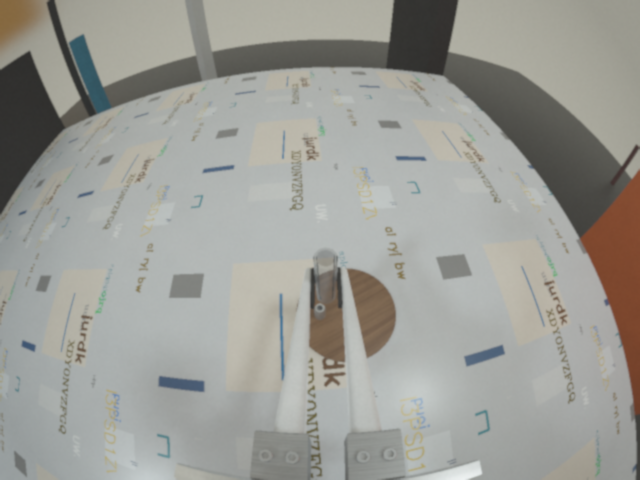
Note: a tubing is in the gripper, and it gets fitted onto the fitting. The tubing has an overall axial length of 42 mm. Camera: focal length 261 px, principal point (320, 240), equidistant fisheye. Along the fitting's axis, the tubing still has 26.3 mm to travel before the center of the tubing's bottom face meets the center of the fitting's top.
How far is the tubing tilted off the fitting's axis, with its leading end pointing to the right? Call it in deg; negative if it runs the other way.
1.2
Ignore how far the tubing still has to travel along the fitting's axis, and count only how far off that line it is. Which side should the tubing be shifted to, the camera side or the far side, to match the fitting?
The far side, 1.8 mm.
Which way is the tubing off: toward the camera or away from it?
Toward the camera, 1.8 mm.
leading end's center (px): (326, 295)
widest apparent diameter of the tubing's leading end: 19 px
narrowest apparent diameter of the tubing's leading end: 17 px
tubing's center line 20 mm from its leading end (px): (326, 280)
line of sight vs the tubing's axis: 22.9 degrees
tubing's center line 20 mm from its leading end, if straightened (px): (326, 280)
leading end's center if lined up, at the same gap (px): (319, 292)
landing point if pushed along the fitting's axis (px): (325, 310)
